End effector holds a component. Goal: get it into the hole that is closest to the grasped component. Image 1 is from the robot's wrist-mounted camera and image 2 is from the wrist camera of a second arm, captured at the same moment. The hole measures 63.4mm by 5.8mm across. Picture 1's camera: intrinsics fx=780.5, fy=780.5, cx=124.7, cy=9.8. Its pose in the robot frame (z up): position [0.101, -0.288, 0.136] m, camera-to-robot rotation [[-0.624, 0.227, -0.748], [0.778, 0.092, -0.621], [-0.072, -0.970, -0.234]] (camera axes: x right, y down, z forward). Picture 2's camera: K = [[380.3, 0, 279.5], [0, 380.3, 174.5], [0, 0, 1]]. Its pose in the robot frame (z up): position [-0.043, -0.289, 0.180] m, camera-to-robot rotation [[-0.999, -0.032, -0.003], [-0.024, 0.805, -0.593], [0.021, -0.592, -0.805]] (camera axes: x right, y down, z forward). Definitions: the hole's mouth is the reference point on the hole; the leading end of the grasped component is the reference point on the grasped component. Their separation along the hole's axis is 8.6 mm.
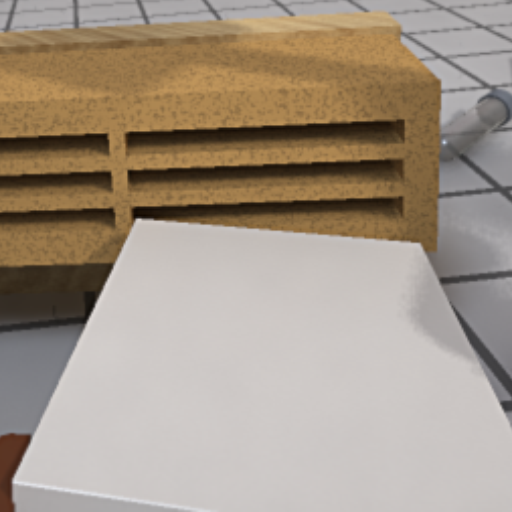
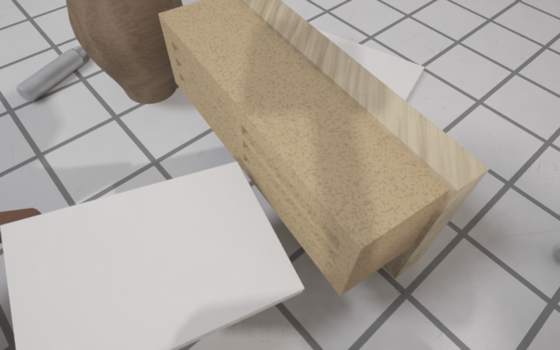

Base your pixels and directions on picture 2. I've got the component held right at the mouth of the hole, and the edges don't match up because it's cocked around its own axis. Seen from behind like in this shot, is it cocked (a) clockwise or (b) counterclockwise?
a
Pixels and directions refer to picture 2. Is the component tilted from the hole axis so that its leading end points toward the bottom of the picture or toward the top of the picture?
Down
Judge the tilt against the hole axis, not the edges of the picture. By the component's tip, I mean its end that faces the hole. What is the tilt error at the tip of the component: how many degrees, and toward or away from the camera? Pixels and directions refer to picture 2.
5.3° away from the camera
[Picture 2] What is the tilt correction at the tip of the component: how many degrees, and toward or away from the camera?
5.3° toward the camera
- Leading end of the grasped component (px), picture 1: (273, 240)
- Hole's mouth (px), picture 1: (265, 213)
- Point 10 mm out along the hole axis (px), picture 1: (270, 235)
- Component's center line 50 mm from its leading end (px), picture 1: (275, 357)
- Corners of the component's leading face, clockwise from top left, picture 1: (136, 218), (419, 242), (418, 263), (136, 238)
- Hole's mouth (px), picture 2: (283, 207)
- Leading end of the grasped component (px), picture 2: (267, 221)
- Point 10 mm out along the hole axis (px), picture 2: (263, 219)
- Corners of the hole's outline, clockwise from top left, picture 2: (243, 153), (332, 265), (330, 271), (244, 161)
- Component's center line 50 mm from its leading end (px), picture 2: (142, 265)
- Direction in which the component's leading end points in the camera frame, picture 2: [0.87, -0.26, 0.41]
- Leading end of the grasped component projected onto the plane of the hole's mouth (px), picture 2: (284, 211)
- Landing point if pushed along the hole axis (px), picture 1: (268, 221)
